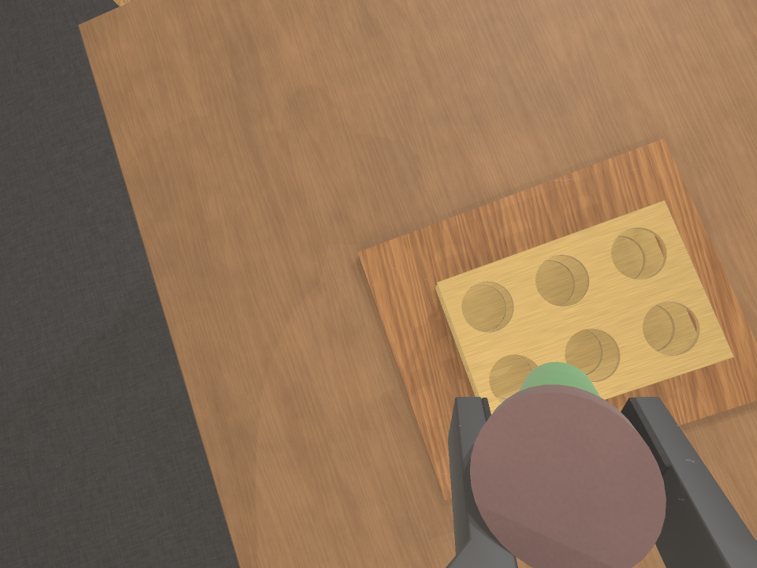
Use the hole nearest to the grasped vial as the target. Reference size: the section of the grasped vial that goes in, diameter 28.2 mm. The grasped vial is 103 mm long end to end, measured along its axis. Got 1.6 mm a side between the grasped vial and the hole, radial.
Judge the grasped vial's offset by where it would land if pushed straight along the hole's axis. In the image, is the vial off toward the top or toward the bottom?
Top

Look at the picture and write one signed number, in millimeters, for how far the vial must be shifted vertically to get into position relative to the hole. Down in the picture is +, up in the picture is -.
+5.6 mm

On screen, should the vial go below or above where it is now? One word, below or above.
below

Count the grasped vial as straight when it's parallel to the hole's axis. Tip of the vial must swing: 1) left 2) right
1
